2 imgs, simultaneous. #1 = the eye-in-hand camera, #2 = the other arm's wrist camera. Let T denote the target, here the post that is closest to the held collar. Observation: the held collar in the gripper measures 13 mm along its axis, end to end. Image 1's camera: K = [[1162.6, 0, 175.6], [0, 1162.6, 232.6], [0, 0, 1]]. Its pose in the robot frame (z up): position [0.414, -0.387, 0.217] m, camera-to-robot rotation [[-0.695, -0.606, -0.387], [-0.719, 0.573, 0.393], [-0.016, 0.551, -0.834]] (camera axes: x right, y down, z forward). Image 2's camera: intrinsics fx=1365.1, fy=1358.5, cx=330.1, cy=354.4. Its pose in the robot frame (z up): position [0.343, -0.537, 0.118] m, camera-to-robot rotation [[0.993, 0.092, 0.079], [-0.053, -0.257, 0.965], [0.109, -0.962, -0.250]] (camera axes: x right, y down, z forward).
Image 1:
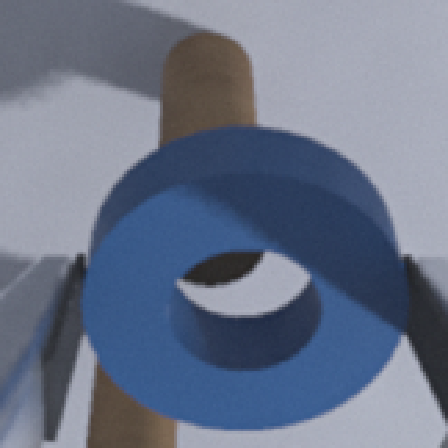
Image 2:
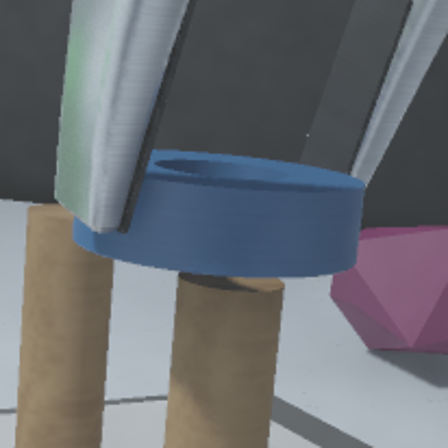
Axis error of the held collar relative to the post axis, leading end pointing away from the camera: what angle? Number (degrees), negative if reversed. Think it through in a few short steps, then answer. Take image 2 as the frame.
If it were straight, the held collar would be seen about 79° from end-on
It's seen about 80° from end-on
Its tail end leans 80 - 79 = 1° further from the camera, so its leading end points nearer to the camera
=> -1
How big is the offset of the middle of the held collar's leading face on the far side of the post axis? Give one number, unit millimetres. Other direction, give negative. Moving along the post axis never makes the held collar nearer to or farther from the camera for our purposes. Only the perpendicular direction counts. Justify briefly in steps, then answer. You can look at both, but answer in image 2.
Image 2: leading end at (215, 249), post at (231, 279)
Image 1: leading end at (242, 259), post at (210, 240)
Let g be the gap along the axis, d the offset away from image 2's camera, and s the offset to the right in image 2
s ≈ -2.9 mm
In image 2 it looks 4.5 mm out along the axis: 0.98 g + 0.2 d = 4.5
In image 1 it looks 4.6 mm across the axis (right is positive): -0.73 d - 0.68 s = 4.6
Solving: g = 5.3 mm, d = -3.6 mm
=> -3.6
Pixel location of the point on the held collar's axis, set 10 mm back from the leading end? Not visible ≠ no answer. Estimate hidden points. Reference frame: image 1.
(244, 301)
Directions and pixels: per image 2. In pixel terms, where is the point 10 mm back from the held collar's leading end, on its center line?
(221, 185)
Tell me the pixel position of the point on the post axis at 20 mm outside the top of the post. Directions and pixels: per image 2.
(243, 155)
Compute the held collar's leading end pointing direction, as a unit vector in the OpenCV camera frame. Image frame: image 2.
[-0.10, 0.97, 0.24]
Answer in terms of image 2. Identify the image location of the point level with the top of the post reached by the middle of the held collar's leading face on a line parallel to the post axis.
(212, 282)
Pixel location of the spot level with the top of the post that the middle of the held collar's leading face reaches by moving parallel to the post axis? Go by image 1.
(241, 238)
